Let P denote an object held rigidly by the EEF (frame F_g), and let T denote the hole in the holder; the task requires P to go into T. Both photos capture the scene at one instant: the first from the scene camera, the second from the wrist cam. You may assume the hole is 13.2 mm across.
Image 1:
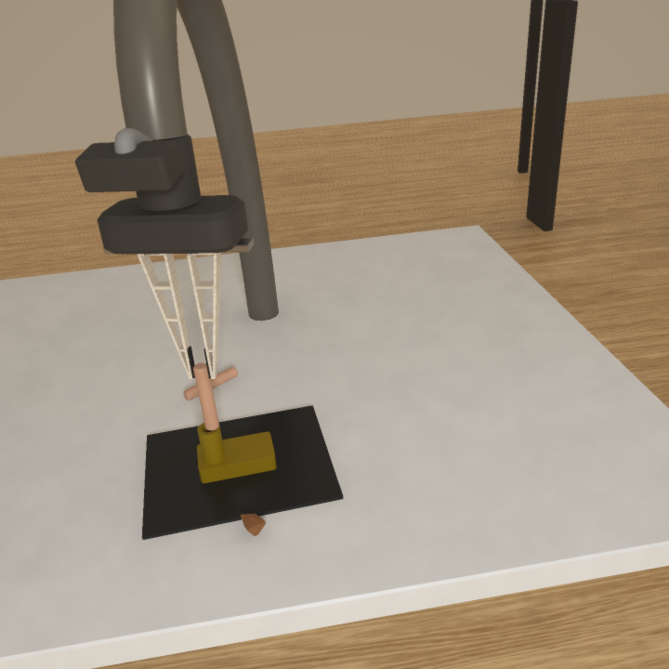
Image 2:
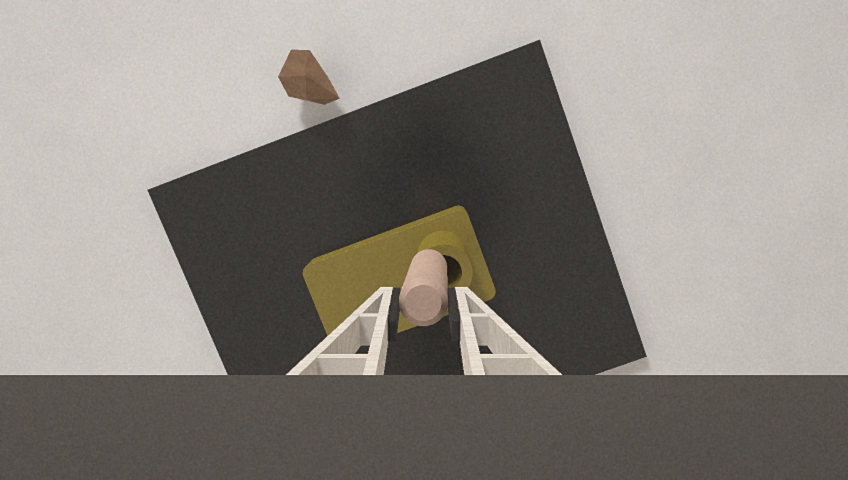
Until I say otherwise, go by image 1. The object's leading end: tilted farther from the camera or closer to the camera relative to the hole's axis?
Farther

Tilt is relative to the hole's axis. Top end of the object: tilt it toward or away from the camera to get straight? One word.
away

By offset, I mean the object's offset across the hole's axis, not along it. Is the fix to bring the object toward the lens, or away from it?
Away from the lens, 5.0 mm.

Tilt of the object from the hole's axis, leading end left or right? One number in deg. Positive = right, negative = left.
0
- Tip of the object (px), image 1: [212, 427]
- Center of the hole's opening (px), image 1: [208, 427]
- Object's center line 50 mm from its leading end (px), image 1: [203, 384]
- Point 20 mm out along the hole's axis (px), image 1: [205, 410]
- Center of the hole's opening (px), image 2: [443, 272]
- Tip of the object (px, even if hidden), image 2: [428, 266]
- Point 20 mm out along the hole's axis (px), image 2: [445, 284]
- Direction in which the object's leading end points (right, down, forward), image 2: [0.03, -0.09, 1.00]
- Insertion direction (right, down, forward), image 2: [0.01, -0.16, 0.99]
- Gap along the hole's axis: 3.6 mm
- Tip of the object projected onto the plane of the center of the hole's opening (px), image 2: [428, 264]
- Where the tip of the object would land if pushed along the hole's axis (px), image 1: [213, 430]

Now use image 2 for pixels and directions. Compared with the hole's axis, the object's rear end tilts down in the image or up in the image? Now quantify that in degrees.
Up, 4 degrees

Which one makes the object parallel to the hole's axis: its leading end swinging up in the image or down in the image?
Up
